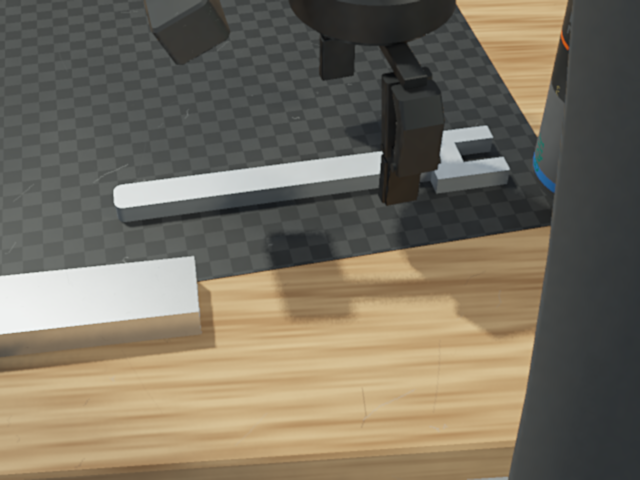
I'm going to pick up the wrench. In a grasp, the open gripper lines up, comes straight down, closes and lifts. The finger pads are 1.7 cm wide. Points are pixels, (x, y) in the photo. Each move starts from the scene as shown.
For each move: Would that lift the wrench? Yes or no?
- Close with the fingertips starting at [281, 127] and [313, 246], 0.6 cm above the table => Yes
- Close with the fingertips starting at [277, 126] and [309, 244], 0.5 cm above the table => Yes
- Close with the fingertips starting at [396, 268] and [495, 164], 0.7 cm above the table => No
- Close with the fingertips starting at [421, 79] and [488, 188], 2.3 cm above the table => No
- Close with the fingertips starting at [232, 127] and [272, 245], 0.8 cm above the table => Yes
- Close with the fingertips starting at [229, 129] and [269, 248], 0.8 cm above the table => Yes
